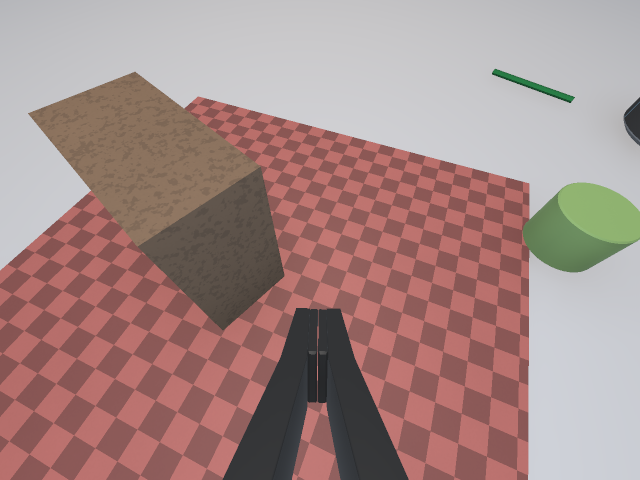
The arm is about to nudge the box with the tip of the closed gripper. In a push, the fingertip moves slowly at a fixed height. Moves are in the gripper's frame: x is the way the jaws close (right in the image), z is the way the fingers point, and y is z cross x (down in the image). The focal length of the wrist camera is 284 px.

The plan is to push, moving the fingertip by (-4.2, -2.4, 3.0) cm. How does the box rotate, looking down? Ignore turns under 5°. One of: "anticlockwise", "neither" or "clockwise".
neither

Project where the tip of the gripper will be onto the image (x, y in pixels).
(208, 228)

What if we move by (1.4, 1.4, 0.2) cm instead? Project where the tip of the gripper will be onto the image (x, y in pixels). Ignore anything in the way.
(359, 364)

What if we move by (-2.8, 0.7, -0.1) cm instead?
(229, 349)

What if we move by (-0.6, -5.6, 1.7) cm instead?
(301, 139)

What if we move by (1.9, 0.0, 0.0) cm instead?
(379, 331)

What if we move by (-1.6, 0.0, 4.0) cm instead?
(282, 273)

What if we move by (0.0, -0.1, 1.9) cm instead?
(318, 297)

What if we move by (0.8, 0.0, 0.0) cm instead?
(344, 331)

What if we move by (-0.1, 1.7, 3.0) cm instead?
(315, 321)
